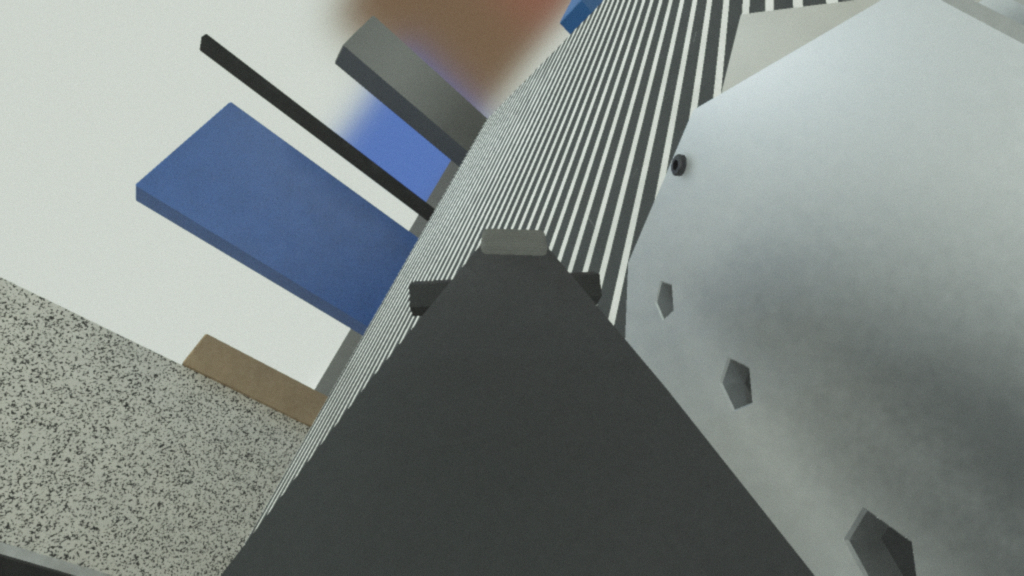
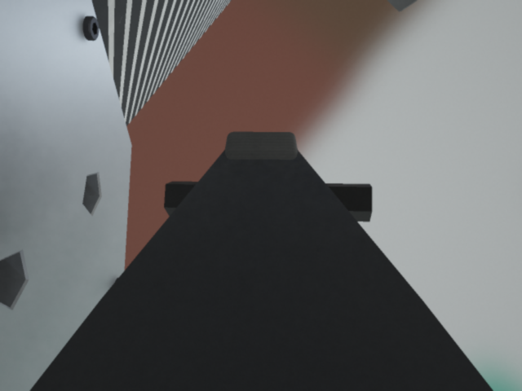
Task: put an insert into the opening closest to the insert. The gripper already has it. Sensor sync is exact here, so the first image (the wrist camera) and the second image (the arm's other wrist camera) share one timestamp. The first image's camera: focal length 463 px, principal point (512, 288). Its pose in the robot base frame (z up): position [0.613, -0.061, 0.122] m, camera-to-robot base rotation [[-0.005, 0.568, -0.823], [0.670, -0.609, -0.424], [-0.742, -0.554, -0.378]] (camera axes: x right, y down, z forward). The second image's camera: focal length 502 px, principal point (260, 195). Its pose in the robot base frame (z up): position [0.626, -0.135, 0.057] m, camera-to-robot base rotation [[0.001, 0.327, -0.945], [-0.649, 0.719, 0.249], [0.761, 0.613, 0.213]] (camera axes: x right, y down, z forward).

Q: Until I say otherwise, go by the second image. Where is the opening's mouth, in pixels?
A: (92, 192)
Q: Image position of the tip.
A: (169, 198)
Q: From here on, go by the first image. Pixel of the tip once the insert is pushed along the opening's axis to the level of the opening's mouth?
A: (660, 287)
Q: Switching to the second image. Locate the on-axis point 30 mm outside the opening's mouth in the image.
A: (231, 204)
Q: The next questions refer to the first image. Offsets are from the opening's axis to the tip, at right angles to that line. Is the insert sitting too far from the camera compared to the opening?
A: Yes
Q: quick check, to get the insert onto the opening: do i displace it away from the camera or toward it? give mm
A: toward the camera, 2.3 mm
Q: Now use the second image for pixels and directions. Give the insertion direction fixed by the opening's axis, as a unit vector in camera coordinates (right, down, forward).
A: [-0.99, -0.09, 0.08]
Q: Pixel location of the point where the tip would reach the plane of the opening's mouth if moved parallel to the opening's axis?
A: (99, 192)
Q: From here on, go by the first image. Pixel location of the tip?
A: (596, 287)
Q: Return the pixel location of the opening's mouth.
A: (664, 299)
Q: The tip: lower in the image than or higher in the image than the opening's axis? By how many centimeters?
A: higher, 0.29 cm
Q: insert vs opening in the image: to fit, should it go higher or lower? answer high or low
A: low
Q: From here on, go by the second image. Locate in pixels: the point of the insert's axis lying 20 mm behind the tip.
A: (260, 199)
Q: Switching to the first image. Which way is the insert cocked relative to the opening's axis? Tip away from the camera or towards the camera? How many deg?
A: towards, 2°
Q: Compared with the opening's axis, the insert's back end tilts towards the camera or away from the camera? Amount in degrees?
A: away, 2°
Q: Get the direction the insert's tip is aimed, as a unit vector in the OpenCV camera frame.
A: [0.99, -0.06, 0.09]
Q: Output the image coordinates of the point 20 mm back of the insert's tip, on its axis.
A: (512, 292)
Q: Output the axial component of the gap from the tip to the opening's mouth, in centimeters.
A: 1.58 cm
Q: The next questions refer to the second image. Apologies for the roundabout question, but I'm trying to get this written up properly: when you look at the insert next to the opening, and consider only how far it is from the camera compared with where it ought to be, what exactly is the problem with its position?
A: It's too far from the camera
